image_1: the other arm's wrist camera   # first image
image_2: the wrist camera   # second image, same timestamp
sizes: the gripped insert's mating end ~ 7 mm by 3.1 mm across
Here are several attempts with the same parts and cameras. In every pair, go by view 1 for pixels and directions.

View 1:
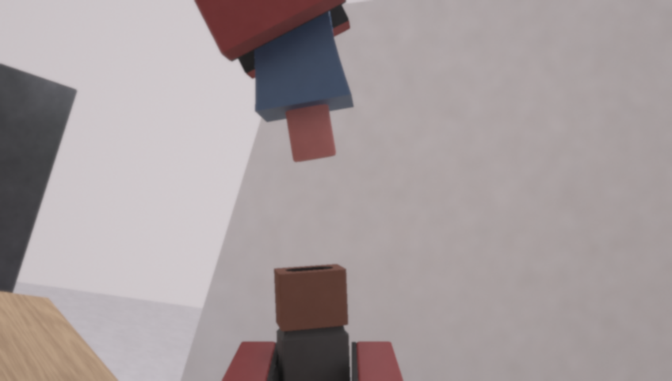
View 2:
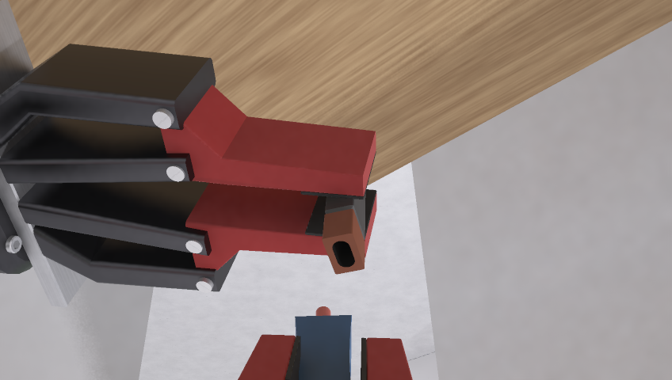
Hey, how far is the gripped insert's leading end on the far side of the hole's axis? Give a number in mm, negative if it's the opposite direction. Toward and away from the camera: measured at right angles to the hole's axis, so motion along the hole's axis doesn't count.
-4

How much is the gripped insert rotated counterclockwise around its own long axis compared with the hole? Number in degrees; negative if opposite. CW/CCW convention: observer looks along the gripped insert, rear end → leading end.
-16
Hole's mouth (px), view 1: (309, 268)
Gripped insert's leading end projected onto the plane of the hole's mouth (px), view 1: (319, 271)

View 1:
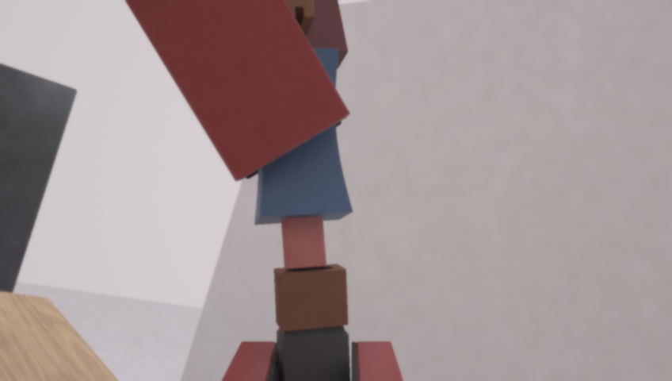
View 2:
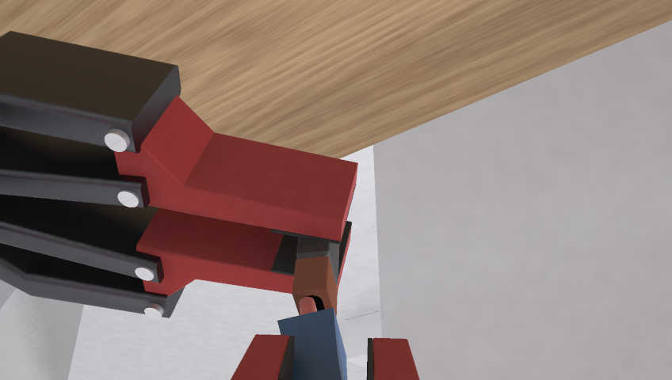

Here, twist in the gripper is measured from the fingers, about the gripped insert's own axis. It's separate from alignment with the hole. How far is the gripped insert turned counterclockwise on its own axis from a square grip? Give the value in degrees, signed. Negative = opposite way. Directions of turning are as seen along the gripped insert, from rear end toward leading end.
10

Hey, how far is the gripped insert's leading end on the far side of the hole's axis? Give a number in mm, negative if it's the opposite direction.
-1

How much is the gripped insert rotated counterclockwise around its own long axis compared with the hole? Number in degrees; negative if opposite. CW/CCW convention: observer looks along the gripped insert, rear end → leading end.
0
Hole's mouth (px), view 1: (309, 268)
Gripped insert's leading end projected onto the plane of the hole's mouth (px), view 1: (305, 270)

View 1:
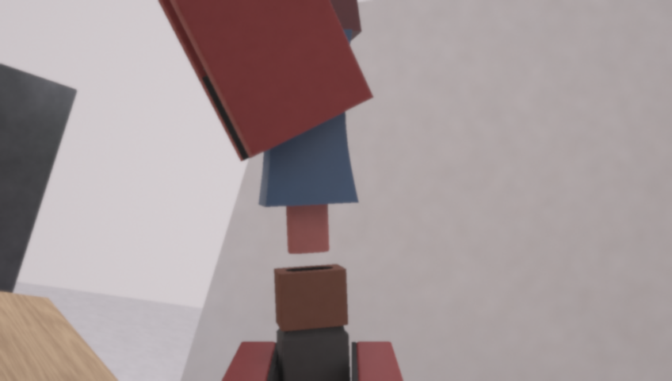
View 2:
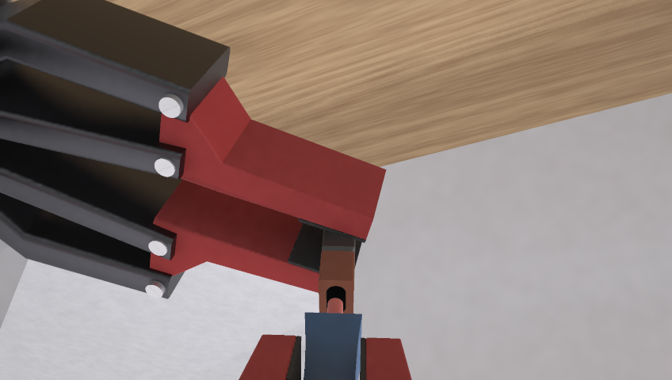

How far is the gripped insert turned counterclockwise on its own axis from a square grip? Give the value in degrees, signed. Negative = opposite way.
0

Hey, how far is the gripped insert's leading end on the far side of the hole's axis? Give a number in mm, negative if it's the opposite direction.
0

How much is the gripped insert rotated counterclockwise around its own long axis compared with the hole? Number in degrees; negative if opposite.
0
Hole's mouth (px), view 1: (309, 268)
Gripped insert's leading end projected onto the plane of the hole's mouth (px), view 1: (309, 268)

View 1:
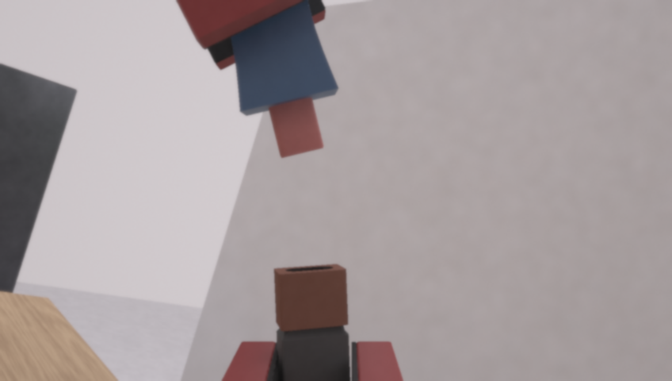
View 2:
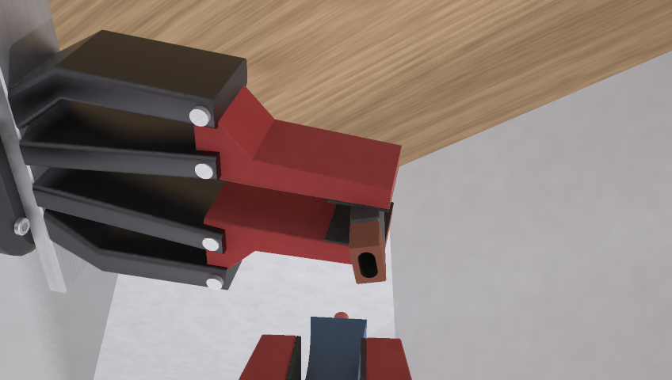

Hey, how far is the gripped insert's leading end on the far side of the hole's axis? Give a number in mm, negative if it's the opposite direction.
-5

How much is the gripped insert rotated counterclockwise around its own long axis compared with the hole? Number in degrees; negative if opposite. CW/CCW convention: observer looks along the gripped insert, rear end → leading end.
-10
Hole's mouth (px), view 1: (309, 268)
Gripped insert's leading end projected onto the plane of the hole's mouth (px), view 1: (307, 273)

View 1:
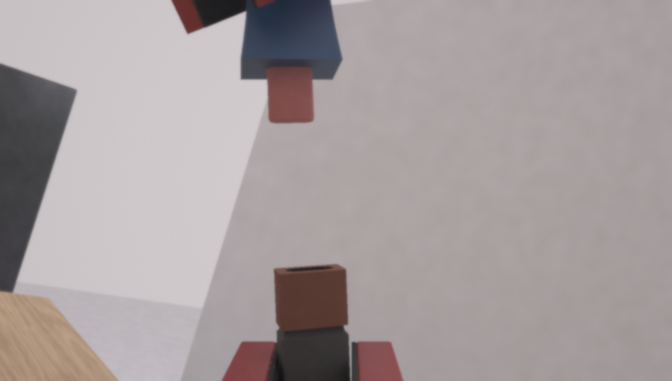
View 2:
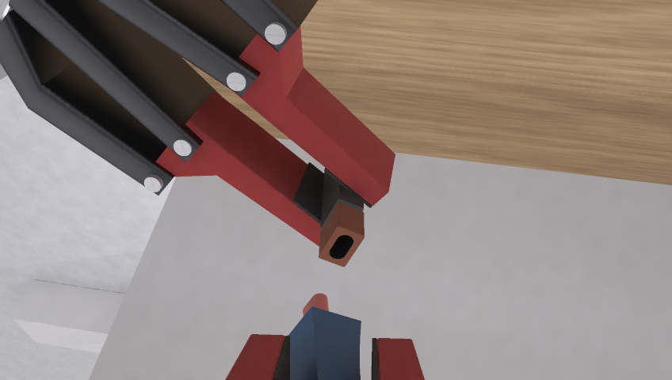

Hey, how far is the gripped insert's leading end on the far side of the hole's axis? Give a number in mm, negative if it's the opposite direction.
-7

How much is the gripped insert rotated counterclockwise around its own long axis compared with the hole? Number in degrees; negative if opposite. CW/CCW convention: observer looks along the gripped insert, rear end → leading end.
-4
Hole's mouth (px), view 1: (309, 268)
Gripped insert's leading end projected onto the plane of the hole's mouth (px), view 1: (297, 276)
